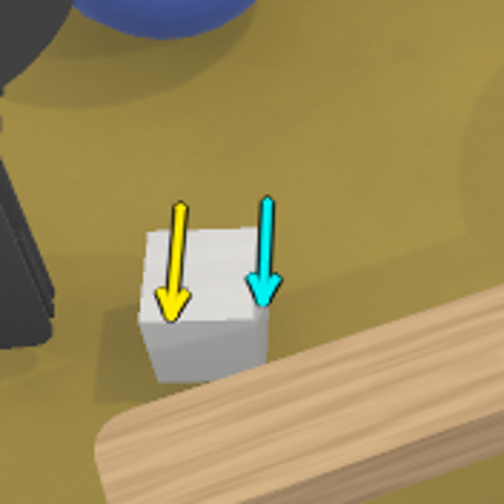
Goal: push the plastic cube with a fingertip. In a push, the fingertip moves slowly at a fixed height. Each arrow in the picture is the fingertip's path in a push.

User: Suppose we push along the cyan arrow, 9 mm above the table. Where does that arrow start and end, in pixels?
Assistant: From (267, 201) to (262, 300)

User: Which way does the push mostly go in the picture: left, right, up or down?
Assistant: down

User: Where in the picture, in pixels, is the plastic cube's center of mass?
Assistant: (207, 306)

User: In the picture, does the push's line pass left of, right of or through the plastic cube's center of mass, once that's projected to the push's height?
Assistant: Right of it

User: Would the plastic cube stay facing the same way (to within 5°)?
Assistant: No.
